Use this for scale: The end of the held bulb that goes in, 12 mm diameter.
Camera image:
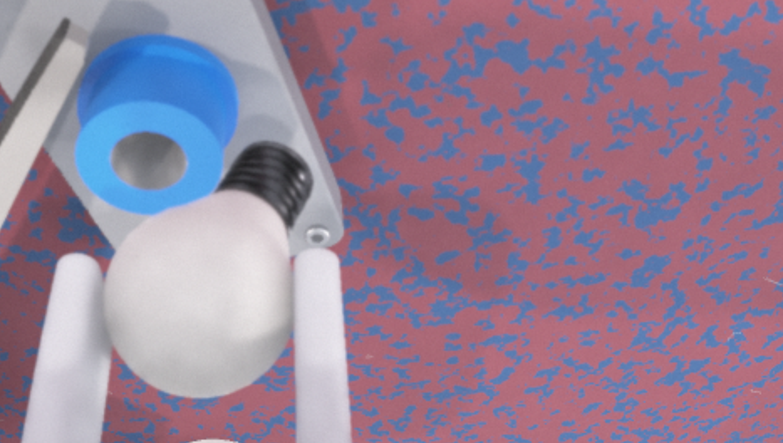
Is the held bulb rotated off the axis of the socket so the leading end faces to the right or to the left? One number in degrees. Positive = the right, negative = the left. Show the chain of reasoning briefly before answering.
Leading end at [275, 173]
30 mm back along its center line: [187, 322]
If it were straight, that would be at [277, 341]
The difference has a component of 90.7 px to the left
At about 8.44 px/mm, that's 90.7 / 8.44 = 10.7 mm
Its back end leans asin(10.7 / 30) = 21° that way, so its leading end points to the right
Final answer: 21

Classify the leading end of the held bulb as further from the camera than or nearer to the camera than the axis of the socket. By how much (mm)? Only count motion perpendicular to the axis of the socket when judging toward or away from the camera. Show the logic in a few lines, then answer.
Leading end at [275, 173], socket at [148, 161]
Gap along the axis ≈ 11.8 mm
Pushed straight in, it lands at [275, 123]
Its miss has a component of 48.5 px nearer to the camera
Scale that way ≈ 4.94 px/mm
Offset = 48.5 / 4.94 = 9.8 mm
Final answer: nearer, 9.8 mm
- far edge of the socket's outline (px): [148, 190]
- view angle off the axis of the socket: 41°
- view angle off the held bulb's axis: 43°
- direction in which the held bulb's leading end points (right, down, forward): [0.34, -0.71, 0.61]
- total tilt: 21°
